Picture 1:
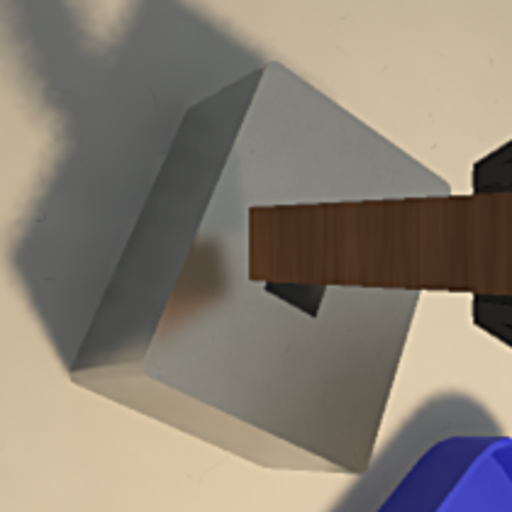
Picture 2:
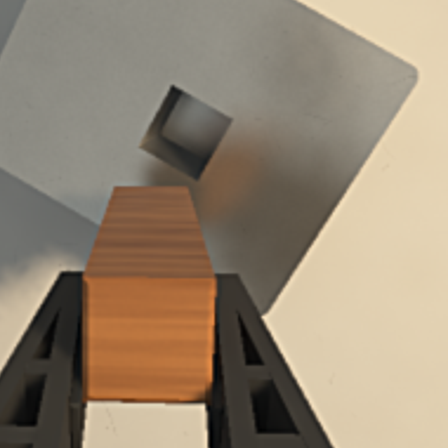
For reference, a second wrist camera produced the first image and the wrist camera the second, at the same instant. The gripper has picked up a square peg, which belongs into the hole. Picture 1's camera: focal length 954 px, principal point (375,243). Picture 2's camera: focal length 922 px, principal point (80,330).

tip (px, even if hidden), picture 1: (277,243)
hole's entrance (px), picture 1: (300,274)
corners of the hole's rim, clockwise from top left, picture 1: (285,230), (335,260), (315,318), (263,289)
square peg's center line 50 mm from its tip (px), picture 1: (416,243)
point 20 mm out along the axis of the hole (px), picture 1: (344,265)
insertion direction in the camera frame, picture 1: [-0.61, 0.15, 0.78]
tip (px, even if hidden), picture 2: (149,222)
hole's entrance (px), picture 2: (185,133)
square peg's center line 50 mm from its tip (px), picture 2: (149,262)
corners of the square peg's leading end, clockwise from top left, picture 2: (118,189), (183,190), (181,254), (117,253)
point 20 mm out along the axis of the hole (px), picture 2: (174,140)
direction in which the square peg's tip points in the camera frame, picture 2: [0.08, -0.27, 0.96]
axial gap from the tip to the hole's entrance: 20.0 mm
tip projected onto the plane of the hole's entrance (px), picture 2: (161,208)
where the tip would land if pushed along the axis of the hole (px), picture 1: (235,255)

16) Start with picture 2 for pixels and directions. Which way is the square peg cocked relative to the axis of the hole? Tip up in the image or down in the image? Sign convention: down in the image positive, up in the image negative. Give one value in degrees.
1

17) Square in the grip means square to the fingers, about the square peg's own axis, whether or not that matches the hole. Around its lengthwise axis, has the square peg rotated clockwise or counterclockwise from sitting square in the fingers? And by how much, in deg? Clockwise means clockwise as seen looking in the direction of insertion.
0°

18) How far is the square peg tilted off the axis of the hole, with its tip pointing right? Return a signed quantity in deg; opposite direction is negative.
-9

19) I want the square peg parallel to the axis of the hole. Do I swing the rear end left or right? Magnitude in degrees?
left, 9°

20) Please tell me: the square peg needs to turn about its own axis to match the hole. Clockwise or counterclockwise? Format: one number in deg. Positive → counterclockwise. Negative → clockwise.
-28

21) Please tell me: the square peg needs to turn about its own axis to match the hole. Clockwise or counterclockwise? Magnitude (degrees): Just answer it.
clockwise, 28°

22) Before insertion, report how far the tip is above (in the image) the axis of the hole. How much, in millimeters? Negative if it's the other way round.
-19.4
